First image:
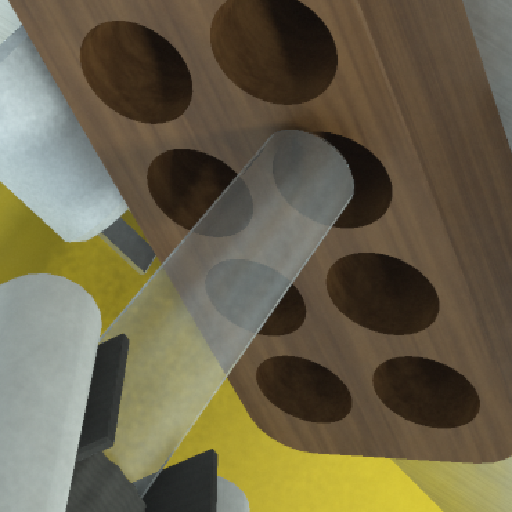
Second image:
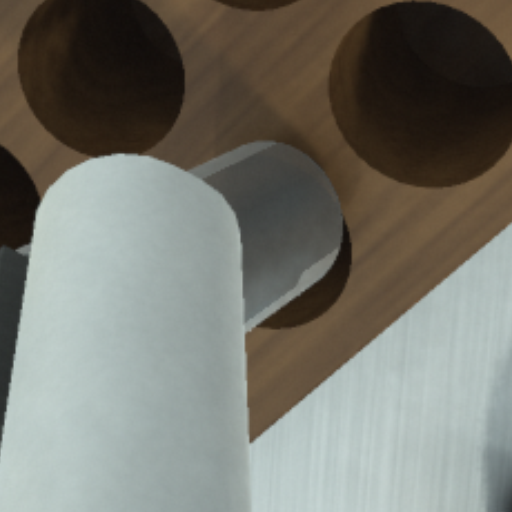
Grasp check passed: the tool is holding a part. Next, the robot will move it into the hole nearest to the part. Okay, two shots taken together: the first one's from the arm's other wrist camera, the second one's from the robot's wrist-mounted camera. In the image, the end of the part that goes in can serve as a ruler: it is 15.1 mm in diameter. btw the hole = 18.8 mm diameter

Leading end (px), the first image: (311, 166)
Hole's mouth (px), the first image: (331, 181)
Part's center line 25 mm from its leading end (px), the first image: (220, 283)
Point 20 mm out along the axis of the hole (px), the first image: (289, 276)
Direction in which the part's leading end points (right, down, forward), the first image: [0.50, -0.56, 0.65]
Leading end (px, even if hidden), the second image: (276, 214)
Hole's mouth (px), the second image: (262, 242)
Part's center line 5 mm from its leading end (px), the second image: (254, 227)
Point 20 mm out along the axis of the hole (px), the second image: (193, 337)
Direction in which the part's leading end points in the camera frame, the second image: [0.43, -0.03, 0.90]
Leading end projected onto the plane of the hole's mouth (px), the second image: (280, 208)
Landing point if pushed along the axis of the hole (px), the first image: (314, 160)

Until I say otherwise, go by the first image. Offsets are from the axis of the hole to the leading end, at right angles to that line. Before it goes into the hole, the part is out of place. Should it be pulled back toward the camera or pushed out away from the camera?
Pushed out

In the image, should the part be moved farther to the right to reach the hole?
Yes

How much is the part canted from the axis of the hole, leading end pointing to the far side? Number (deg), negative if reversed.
-6

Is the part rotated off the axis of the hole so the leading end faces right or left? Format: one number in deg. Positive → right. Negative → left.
9

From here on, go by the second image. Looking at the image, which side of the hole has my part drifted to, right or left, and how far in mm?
Right, 2 mm
